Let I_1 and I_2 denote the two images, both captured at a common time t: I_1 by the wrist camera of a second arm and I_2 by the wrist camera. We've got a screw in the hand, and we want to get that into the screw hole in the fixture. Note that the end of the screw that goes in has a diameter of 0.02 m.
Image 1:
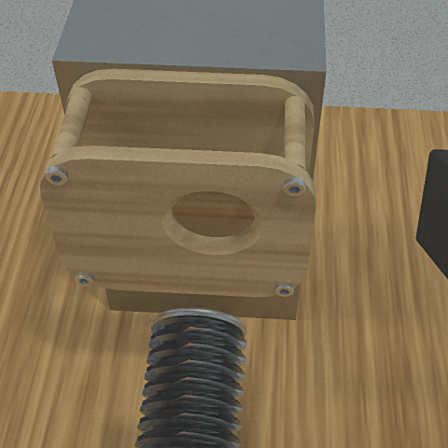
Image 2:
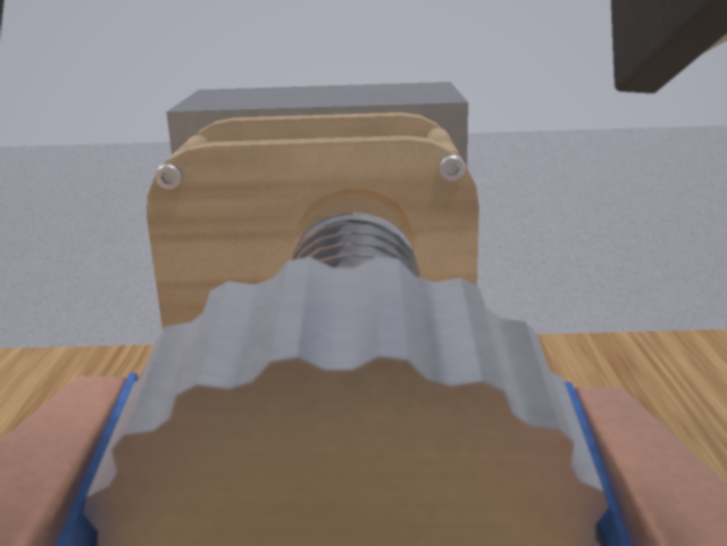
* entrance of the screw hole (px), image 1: (212, 224)
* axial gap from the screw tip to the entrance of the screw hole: 32.7 mm
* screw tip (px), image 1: (200, 325)
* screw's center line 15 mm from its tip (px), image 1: (192, 399)
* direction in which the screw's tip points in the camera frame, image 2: [0.00, -0.51, 0.86]
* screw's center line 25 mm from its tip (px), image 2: (351, 368)
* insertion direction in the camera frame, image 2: [0.00, -0.36, 0.93]
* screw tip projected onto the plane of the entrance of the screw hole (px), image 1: (212, 202)
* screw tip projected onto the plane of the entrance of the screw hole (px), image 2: (355, 207)
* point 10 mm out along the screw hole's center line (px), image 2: (354, 266)

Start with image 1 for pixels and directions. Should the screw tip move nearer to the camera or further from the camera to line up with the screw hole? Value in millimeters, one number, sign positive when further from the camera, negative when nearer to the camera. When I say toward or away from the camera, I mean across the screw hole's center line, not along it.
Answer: 8.4
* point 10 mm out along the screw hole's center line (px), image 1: (208, 258)
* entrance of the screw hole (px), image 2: (355, 248)
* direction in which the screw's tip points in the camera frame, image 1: [0.07, -0.84, 0.54]
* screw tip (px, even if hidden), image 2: (354, 267)

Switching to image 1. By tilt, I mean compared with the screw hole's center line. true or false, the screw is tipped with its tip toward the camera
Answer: true

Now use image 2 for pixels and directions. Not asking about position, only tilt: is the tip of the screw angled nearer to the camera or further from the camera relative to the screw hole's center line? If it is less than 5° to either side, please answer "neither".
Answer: nearer
